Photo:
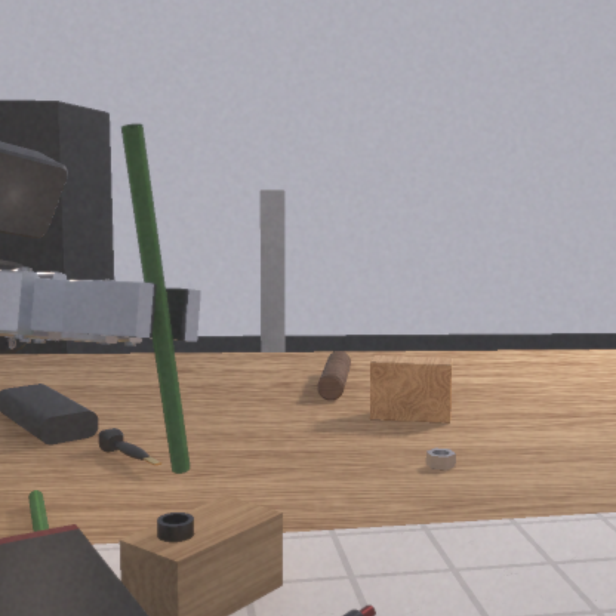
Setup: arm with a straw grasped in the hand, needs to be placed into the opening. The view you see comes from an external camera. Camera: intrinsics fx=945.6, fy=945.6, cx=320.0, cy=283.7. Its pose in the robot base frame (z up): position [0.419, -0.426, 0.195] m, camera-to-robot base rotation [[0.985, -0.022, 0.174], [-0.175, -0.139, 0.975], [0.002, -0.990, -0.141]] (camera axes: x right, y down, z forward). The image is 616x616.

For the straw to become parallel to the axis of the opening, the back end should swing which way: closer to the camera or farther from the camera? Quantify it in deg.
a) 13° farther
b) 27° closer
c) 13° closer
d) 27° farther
a
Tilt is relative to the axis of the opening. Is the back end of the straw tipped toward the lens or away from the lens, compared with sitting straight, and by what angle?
Toward the lens, 13°
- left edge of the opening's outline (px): x=161, y=519
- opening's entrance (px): x=175, y=519
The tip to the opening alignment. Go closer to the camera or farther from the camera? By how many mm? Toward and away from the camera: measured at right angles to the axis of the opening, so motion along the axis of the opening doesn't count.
farther, 1.2 mm
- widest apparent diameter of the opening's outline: 27 px
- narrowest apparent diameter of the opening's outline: 10 px
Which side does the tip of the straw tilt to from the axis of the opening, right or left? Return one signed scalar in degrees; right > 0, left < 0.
6
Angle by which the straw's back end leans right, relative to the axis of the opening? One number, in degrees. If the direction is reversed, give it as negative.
-6
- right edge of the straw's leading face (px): x=190, y=467
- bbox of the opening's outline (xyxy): [161, 513, 188, 524]
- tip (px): x=181, y=468
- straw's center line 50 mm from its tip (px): x=165, y=360
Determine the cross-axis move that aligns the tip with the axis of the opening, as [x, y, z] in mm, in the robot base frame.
[-2.7, 1.2, 0.0]
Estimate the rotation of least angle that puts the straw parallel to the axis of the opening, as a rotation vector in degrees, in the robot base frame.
[-13, 6, 0]
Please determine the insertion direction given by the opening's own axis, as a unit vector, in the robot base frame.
[0.00, 0.00, -1.00]
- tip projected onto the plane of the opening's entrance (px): x=182, y=519
